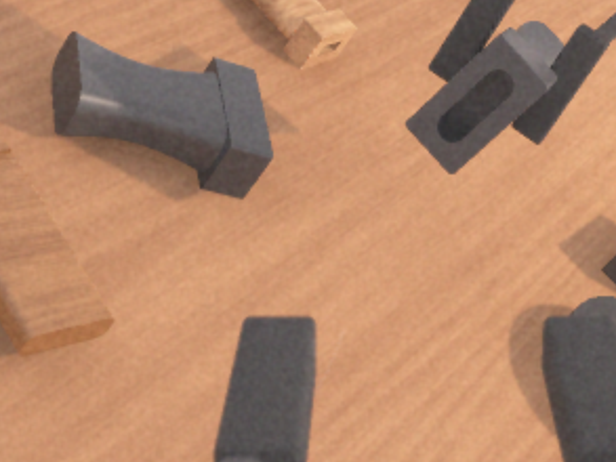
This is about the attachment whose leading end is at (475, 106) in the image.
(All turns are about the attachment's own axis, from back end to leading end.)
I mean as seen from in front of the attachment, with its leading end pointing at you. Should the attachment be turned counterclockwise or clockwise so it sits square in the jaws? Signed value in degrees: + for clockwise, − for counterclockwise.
-13.2
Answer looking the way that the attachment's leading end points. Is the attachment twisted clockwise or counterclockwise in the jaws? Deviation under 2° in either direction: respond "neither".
counterclockwise
